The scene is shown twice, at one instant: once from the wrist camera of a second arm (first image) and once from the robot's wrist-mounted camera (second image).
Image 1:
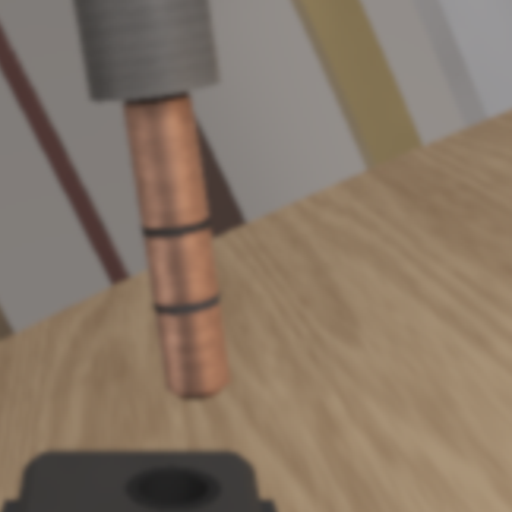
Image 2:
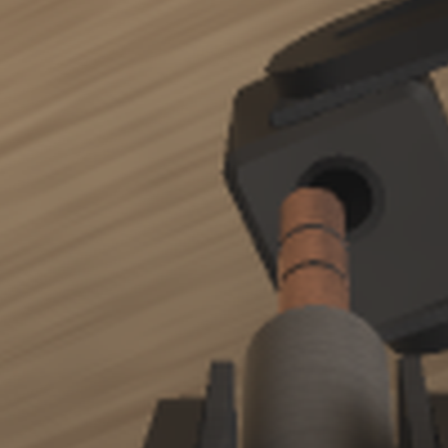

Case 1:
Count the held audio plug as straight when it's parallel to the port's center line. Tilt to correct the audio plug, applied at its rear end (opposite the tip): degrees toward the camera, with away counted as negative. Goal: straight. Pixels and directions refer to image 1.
3.0°
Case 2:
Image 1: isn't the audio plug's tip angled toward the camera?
yes
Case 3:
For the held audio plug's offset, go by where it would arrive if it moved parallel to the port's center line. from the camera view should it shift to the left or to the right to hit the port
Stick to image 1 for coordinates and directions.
to the left
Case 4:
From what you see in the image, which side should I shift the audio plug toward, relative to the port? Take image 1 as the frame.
The left
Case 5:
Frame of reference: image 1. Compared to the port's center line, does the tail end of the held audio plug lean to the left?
yes
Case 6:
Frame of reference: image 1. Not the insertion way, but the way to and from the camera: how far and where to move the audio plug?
2.2 mm closer to the camera
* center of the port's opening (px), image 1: (173, 488)
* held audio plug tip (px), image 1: (199, 392)
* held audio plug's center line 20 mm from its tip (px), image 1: (170, 194)
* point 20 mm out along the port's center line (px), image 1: (175, 298)
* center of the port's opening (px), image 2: (339, 200)
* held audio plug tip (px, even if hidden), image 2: (311, 212)
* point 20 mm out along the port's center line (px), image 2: (343, 259)
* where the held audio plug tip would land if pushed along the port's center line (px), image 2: (311, 186)
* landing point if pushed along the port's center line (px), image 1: (197, 479)
